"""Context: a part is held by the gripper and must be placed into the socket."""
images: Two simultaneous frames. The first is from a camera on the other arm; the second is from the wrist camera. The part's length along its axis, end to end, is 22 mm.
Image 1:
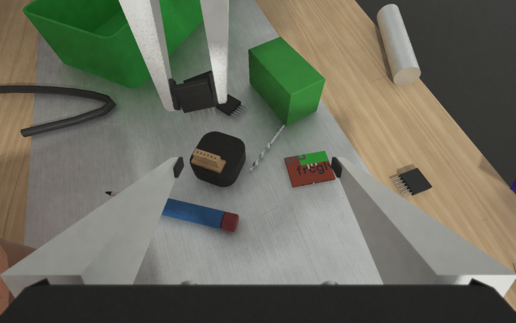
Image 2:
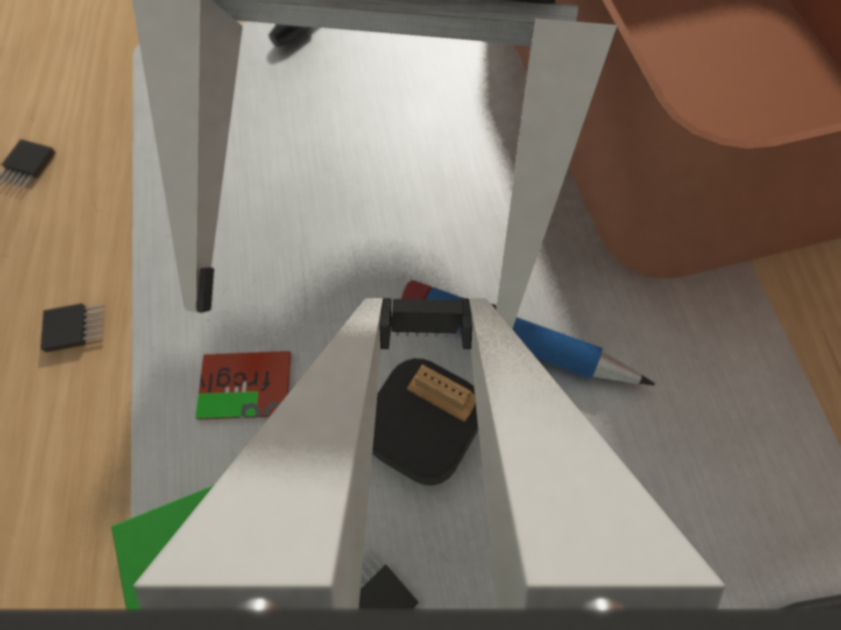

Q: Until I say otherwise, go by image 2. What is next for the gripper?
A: Tilt the part's top 6° to the left and 6° further from the camera, pivoting on its bottom. Turn it 31° clockwise, as seen from its top. Shift the part 5.4 mm to the right and 1.0 mm nearer to the camera. Then push it straight in.
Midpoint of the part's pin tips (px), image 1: [204, 118]
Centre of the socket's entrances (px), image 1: [206, 154]
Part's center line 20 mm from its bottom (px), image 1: [191, 87]
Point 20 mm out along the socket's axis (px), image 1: [200, 137]
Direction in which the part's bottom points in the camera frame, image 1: [0.13, 0.57, 0.81]
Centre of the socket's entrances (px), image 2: [442, 384]
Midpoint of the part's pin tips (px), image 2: [421, 335]
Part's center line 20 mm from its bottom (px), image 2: [427, 309]
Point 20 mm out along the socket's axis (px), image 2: [442, 361]
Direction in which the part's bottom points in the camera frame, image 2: [-0.07, 0.33, 0.94]
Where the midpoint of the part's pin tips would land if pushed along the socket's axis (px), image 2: [425, 381]
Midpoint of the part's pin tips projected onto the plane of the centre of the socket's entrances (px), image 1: [214, 154]

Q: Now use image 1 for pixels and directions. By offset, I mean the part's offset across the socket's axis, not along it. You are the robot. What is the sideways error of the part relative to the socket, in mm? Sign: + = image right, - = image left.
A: +5.2 mm

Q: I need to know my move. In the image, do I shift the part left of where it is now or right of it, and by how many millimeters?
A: Left of it, 5.2 mm
